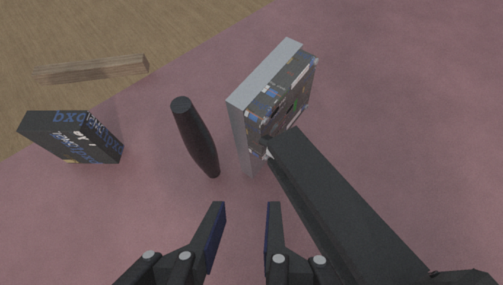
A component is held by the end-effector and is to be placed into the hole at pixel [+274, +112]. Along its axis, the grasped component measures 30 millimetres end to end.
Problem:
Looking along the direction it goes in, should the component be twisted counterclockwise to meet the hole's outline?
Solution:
Yes.
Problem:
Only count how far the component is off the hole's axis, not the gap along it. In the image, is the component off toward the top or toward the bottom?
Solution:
Bottom
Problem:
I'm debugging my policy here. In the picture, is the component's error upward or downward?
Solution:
Downward
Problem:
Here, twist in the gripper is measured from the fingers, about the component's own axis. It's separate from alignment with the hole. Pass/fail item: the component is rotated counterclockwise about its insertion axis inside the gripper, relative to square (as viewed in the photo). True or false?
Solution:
False
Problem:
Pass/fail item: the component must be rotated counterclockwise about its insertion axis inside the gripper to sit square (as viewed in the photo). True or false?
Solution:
True
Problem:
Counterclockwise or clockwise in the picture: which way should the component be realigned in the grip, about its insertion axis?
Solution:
counterclockwise
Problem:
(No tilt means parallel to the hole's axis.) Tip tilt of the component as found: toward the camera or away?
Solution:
As found, the tip is tilted 13° away from the camera.
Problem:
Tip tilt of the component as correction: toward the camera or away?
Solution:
As correction, the tip should be tilted 13° toward the camera.
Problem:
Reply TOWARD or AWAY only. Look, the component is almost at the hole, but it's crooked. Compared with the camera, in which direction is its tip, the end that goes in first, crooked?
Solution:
AWAY
